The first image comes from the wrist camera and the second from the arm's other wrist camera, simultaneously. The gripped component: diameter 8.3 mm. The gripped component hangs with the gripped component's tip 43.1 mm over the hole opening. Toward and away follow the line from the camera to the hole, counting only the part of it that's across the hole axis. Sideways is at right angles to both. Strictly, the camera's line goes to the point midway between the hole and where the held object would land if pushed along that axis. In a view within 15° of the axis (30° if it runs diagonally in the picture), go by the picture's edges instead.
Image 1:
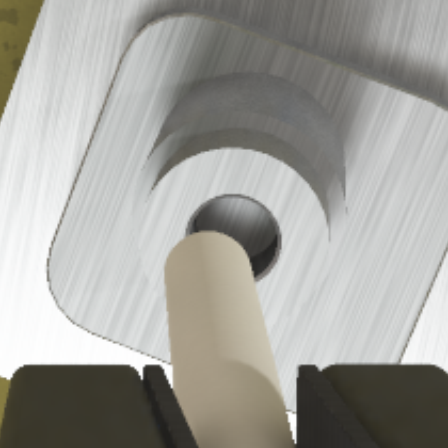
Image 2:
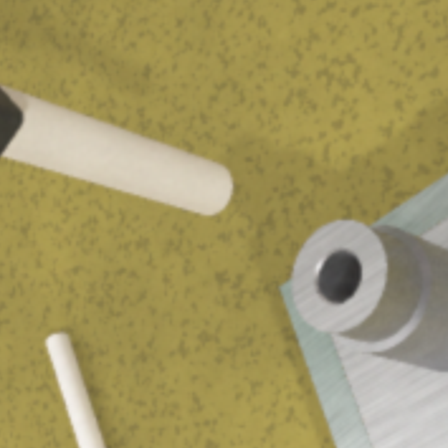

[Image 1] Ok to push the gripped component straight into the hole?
Not yet. Swing the gripped component's tail end 6 degrees left, pivoting on its tip. Move the gripped component 6.8 mm down in the image. Then guide it straight in.
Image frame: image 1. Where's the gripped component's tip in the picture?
(207, 273)
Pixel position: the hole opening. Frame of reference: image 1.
(232, 241)
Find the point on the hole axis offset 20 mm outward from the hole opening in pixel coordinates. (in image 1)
(224, 283)
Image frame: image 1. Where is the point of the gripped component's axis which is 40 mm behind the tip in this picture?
(228, 402)
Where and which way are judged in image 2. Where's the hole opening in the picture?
(337, 276)
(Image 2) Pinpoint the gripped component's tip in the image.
(210, 189)
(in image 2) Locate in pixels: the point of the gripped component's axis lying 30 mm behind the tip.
(79, 146)
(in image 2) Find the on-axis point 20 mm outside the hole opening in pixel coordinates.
(275, 254)
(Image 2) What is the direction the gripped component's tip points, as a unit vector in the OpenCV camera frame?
[0.54, 0.02, 0.84]
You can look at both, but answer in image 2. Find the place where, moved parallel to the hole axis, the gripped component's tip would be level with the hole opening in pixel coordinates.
(358, 247)
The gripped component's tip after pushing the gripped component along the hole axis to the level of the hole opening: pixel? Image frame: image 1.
(229, 183)
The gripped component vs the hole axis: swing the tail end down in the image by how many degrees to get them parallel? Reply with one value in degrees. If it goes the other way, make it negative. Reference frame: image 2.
-2
